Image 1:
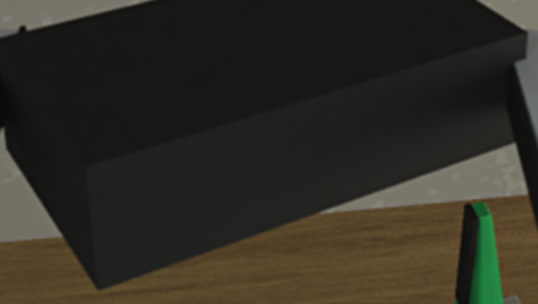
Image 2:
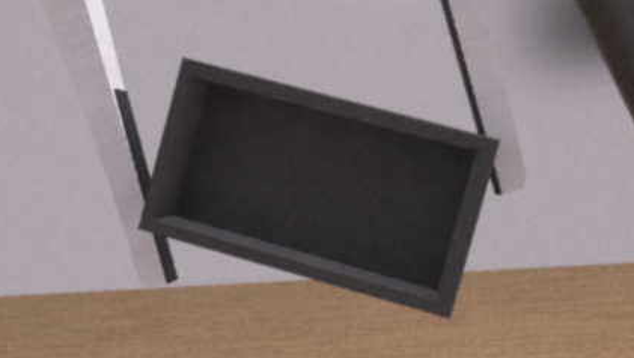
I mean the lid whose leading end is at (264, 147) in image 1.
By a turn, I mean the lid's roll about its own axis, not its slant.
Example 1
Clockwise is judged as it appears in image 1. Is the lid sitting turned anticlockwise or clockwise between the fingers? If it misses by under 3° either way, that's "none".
Anticlockwise
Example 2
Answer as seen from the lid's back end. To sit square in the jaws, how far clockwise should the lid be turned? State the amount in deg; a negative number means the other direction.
30.7
